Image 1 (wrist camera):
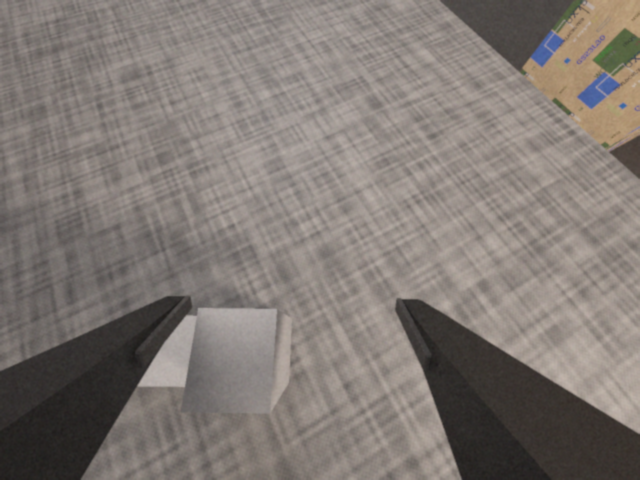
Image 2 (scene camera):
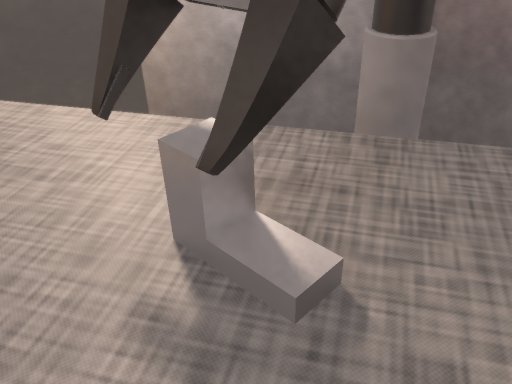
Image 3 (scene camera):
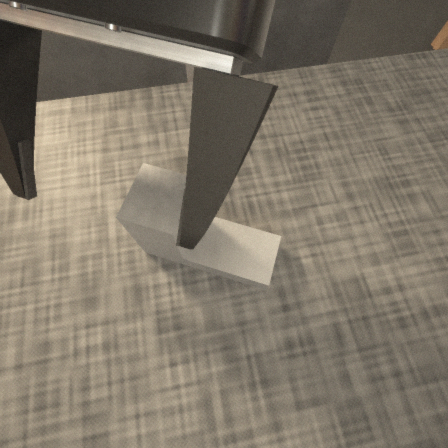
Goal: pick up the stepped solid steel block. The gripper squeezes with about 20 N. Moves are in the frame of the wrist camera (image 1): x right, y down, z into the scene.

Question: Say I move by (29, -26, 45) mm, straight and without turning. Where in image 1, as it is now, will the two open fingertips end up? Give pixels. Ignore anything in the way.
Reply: (279, 239) and (421, 241)

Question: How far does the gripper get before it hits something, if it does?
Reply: About 9 mm

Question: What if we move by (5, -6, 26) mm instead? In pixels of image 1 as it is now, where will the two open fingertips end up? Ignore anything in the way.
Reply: (225, 277) and (389, 279)

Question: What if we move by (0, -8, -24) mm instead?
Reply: (155, 295) and (416, 298)

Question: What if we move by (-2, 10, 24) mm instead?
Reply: (211, 310) and (377, 312)

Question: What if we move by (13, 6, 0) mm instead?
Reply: (223, 316) and (426, 319)
